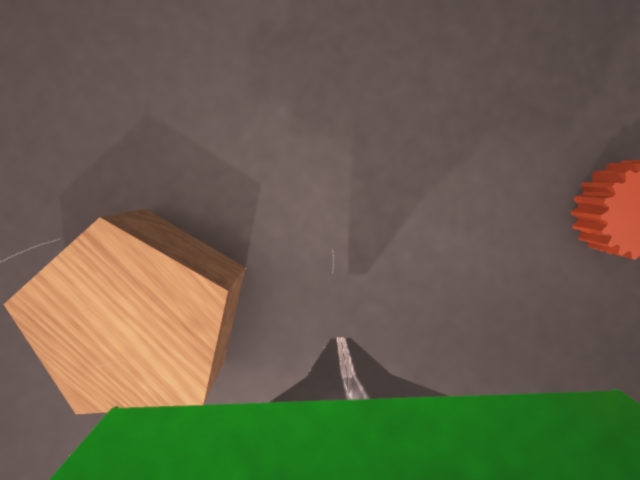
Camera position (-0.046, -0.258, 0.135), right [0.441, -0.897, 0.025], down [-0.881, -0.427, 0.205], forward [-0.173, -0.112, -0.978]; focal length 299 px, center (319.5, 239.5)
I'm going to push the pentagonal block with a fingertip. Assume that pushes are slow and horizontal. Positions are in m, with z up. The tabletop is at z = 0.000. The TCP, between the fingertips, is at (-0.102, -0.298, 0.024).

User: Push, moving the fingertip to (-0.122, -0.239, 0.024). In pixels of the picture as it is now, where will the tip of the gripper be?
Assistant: (186, 330)

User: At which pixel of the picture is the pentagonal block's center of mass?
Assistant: (144, 313)

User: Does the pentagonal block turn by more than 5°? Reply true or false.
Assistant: false

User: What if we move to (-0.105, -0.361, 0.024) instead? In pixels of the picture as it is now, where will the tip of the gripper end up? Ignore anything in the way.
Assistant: (466, 408)

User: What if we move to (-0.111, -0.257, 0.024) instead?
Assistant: (238, 326)

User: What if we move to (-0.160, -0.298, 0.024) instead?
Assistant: (281, 454)

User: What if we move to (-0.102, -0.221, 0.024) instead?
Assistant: (160, 270)
